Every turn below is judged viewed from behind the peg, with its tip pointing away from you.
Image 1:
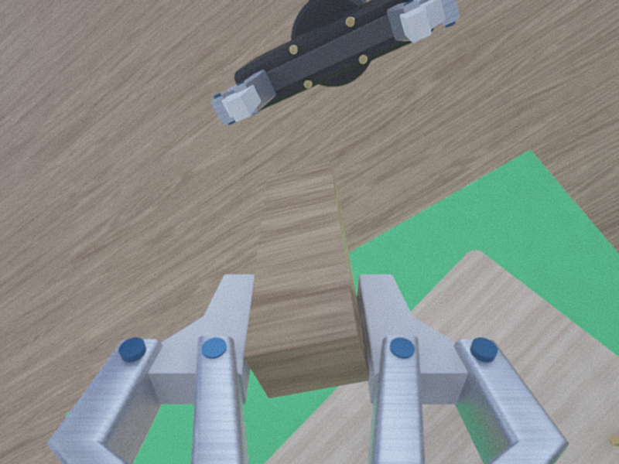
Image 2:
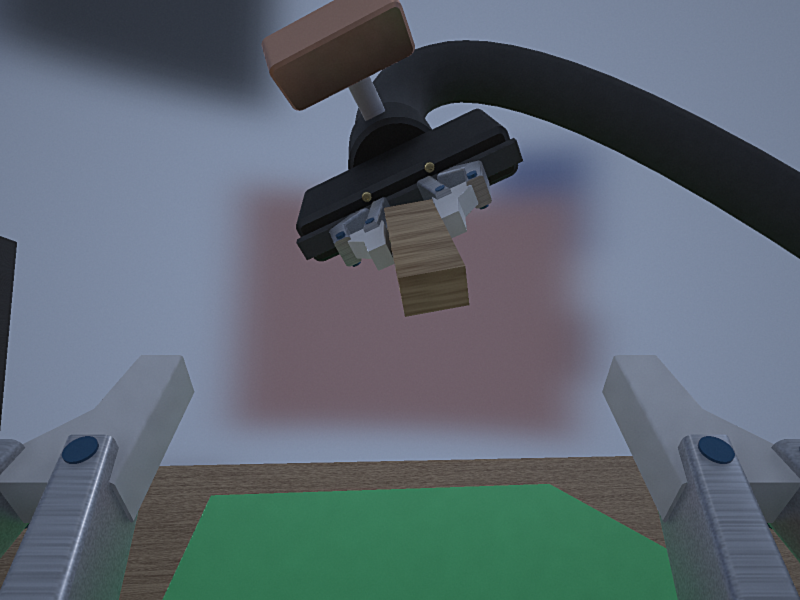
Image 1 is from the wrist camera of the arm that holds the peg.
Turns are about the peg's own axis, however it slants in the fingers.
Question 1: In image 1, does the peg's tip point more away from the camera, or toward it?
Away
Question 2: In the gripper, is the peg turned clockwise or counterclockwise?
Counterclockwise
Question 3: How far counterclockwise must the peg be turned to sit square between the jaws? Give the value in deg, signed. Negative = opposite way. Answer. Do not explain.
-15
